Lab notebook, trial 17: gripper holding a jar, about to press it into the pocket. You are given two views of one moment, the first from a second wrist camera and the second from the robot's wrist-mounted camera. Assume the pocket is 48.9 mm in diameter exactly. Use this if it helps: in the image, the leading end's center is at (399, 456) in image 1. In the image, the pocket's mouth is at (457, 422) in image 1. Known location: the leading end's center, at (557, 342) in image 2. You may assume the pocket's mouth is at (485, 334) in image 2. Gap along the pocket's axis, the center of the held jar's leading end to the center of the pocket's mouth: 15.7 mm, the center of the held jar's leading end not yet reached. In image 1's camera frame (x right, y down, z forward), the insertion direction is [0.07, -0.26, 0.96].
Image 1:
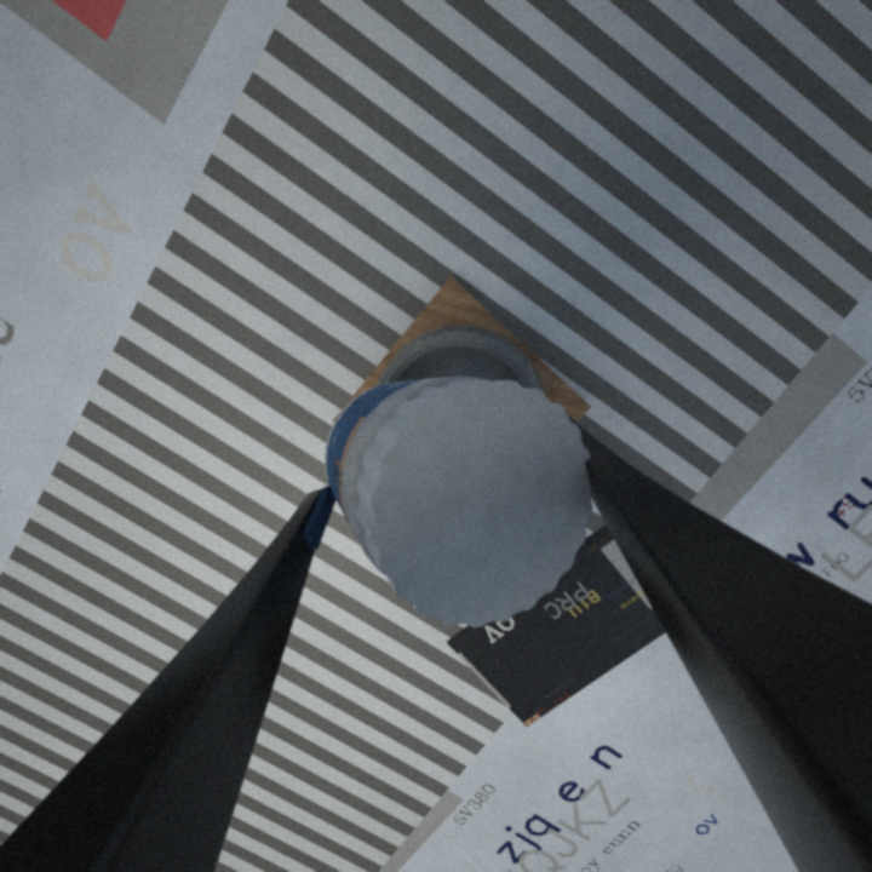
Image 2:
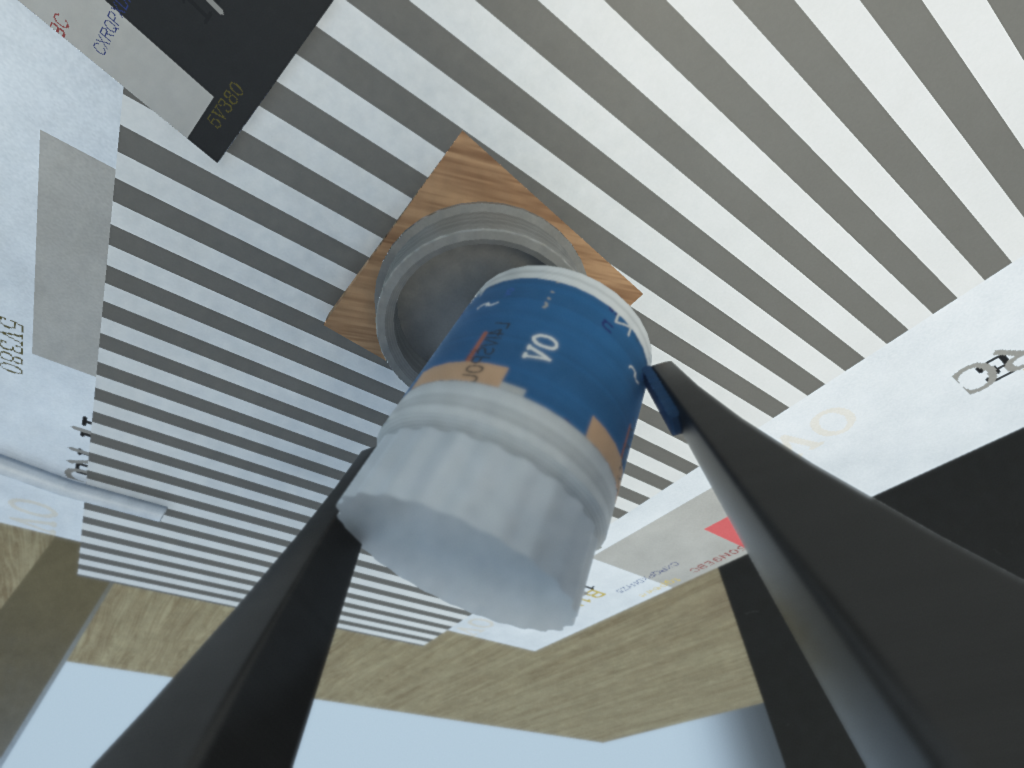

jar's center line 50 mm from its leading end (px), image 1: (475, 496)
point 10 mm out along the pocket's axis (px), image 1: (457, 429)
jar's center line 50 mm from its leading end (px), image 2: (469, 530)
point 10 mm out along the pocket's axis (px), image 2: (486, 355)
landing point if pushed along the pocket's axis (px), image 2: (549, 309)
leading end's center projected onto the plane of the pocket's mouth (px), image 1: (407, 441)

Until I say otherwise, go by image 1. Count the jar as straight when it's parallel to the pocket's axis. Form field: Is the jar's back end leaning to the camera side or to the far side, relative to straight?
The back end leans 17° to the camera side.

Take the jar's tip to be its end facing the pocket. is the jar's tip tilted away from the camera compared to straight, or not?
yes

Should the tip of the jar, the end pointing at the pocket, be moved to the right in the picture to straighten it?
Yes

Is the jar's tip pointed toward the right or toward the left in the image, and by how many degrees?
Toward the left, 21°

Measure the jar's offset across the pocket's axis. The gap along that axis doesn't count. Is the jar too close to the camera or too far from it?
Too far

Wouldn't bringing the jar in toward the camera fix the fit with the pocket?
Yes
